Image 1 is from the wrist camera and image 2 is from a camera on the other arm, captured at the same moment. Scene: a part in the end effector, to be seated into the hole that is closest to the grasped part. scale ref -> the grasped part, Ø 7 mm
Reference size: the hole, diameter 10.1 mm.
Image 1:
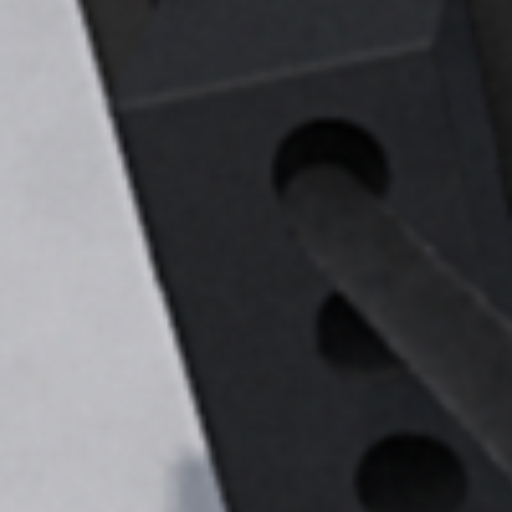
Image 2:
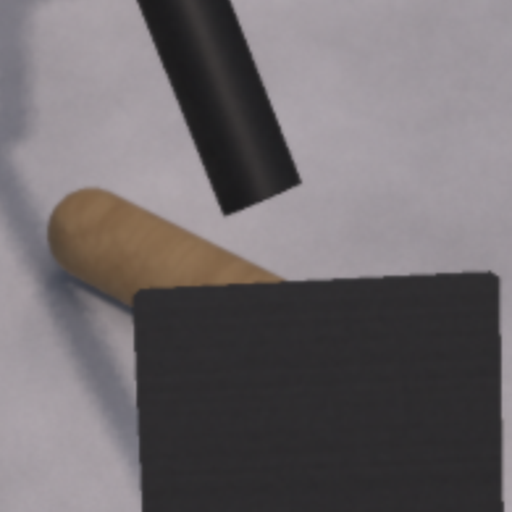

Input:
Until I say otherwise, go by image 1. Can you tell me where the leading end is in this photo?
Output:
[323, 207]
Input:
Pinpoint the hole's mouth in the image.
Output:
[330, 174]
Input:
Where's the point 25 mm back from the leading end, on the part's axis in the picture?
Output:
[401, 287]
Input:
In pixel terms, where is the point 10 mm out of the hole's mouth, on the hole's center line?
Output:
[318, 216]
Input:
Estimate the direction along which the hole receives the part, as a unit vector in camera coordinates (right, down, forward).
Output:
[0.06, -0.48, 0.88]
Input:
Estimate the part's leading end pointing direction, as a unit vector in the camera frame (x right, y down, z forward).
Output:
[-0.27, -0.37, 0.89]
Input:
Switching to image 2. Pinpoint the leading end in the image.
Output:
[262, 200]
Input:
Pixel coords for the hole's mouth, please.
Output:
[265, 286]
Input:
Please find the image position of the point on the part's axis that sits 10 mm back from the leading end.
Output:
[216, 84]
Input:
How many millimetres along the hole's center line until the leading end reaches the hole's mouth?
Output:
7.0 mm
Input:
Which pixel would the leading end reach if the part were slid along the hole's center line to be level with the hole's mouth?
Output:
[265, 286]
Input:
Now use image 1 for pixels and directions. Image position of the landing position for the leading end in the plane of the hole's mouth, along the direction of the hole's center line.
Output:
[331, 178]
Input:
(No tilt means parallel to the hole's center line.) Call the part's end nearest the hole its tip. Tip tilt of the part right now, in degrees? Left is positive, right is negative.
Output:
+16.6°
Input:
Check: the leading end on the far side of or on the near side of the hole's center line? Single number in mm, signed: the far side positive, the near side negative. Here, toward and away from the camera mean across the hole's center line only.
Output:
0.3
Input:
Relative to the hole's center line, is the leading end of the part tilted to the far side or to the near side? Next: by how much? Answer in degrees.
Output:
11.5 deg to the far side
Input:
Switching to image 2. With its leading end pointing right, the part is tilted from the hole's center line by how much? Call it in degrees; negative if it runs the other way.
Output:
19.8
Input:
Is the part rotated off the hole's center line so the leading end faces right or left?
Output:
Right
